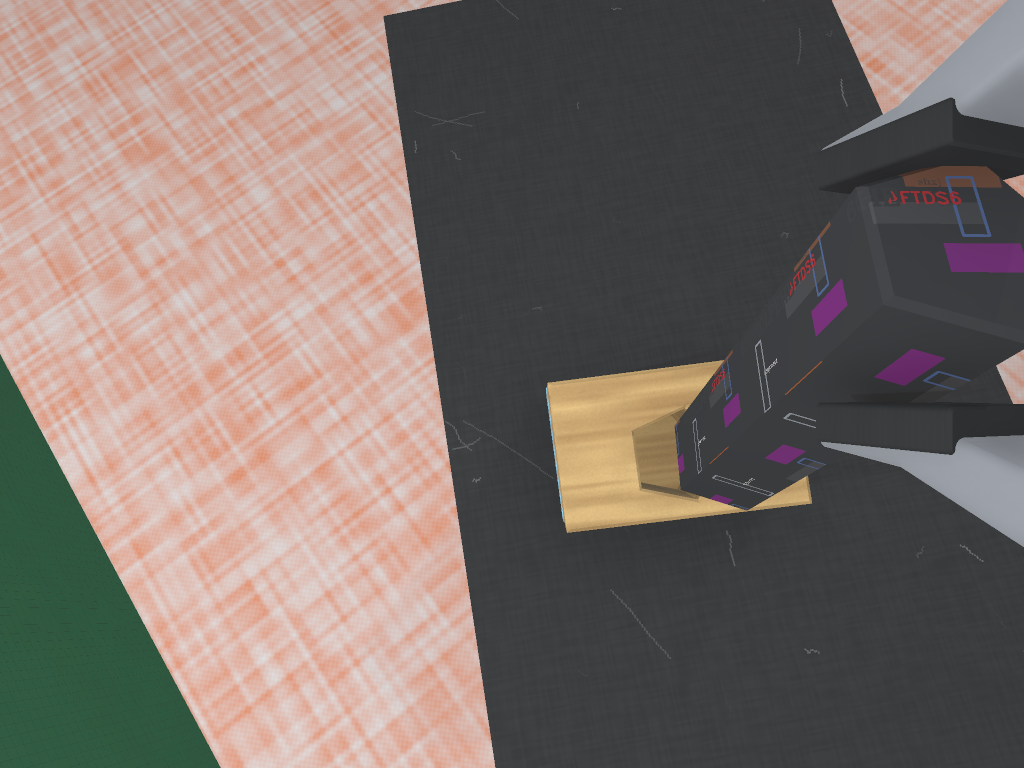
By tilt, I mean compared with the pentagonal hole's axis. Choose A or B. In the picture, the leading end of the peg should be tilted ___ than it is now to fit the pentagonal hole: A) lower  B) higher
B
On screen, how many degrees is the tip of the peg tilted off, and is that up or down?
18°, down
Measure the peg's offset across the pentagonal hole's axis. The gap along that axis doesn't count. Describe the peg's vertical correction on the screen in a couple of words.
Move it down
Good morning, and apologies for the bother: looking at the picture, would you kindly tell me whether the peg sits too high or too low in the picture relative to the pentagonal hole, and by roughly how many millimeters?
Too high, by 0.8 mm
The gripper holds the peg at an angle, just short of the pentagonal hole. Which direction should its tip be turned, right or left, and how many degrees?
Right, 3 degrees
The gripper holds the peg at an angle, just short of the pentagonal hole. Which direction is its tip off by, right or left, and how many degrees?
Left, 3 degrees
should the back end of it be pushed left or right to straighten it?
left
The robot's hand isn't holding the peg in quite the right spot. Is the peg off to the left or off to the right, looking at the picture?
It's off to the right.
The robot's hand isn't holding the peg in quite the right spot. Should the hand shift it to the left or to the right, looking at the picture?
It should shift it to the left.
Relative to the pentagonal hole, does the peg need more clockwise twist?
No.
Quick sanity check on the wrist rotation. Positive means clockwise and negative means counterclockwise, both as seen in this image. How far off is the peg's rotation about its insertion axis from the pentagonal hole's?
7°
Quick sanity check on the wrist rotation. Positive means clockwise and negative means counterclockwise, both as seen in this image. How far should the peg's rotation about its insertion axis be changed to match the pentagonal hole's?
-7°
